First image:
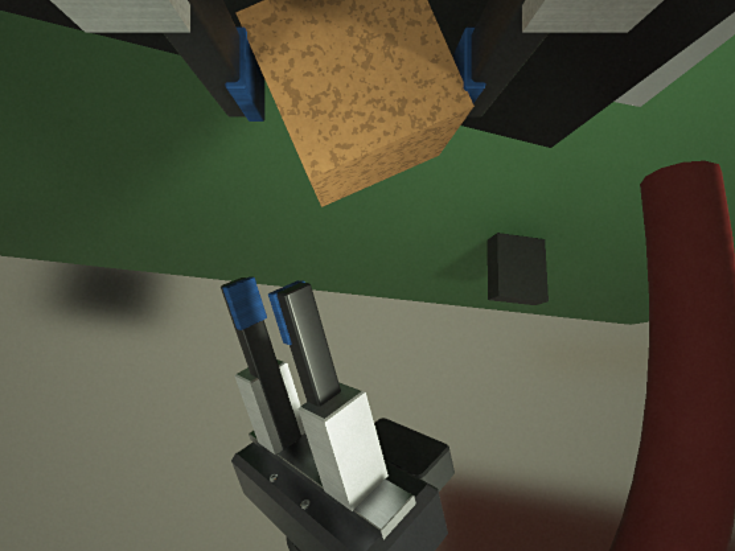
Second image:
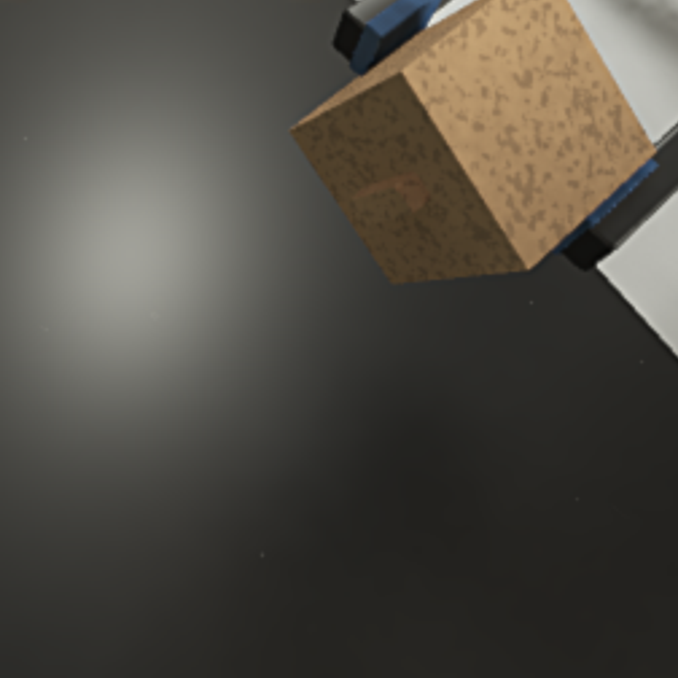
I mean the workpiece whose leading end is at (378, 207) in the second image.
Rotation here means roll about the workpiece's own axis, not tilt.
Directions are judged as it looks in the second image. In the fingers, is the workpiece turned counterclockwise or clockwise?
clockwise
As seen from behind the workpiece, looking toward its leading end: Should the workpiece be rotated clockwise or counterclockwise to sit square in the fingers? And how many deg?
24° clockwise
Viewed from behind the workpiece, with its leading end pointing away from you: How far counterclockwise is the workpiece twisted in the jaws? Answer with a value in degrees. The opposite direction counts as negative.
+24
